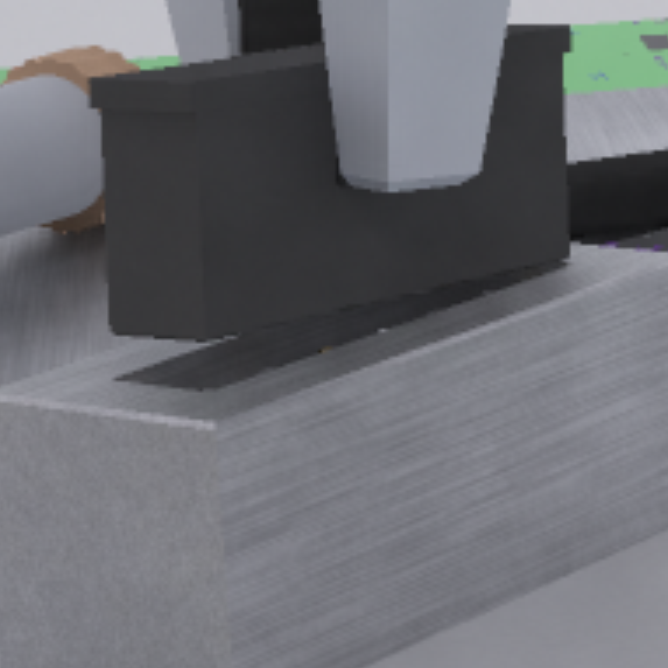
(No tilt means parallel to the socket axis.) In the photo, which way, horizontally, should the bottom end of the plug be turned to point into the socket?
Right
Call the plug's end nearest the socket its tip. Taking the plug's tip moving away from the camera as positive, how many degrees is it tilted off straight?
-4.3°
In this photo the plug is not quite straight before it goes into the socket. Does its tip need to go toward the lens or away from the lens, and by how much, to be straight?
Away from the lens, 4.3°
